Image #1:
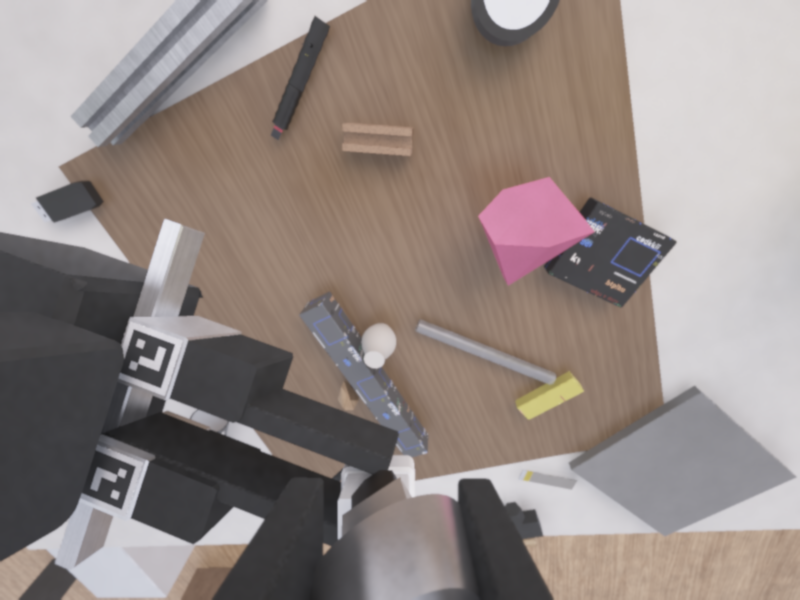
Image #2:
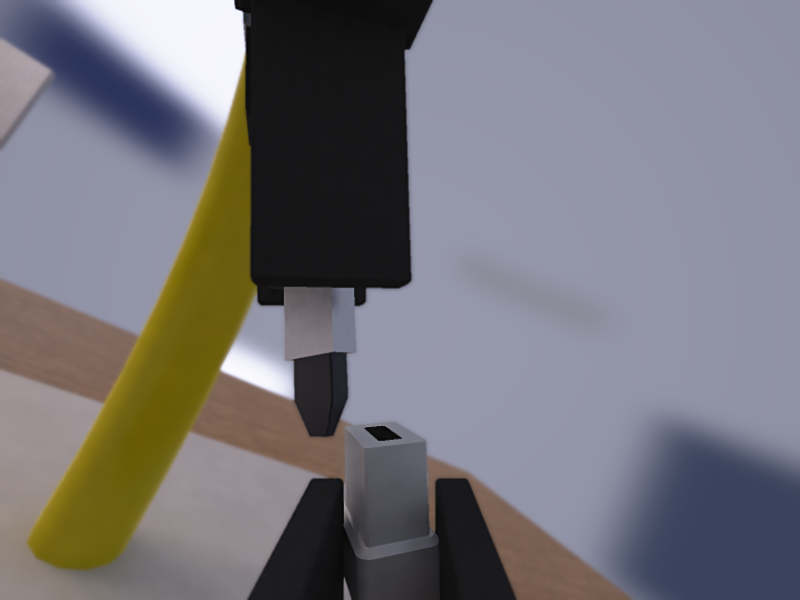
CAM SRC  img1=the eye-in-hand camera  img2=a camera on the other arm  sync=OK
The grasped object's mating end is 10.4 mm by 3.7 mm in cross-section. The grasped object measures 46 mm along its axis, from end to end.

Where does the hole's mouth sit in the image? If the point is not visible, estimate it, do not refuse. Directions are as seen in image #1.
(374, 520)
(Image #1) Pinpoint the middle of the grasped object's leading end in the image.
(373, 477)
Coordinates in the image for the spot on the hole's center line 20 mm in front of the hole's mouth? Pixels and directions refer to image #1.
(366, 581)
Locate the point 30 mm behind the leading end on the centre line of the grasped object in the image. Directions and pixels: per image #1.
(385, 562)
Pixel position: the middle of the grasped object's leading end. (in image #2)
(321, 436)
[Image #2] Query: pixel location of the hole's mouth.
(381, 432)
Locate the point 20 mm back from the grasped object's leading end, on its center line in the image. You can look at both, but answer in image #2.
(318, 316)
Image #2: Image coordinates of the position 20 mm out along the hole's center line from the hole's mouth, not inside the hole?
(379, 316)
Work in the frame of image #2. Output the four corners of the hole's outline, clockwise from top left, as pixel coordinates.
(363, 427), (384, 425), (403, 438), (378, 441)
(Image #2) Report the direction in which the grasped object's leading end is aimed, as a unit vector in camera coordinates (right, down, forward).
[0.07, 0.98, -0.21]
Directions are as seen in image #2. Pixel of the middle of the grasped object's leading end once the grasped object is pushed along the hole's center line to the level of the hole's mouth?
(321, 439)
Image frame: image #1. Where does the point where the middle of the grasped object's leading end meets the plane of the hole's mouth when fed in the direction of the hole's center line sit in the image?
(373, 476)
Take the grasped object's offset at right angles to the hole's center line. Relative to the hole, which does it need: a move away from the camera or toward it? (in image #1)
away
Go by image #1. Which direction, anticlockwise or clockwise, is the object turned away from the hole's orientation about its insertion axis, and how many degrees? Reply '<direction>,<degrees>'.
anticlockwise,31
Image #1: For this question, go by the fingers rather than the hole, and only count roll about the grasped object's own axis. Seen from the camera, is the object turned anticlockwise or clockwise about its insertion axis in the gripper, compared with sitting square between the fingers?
Anticlockwise
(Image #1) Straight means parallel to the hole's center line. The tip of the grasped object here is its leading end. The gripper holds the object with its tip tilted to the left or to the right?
The tip is tilted to the left.
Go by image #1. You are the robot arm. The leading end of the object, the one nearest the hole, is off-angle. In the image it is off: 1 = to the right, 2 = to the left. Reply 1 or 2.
2
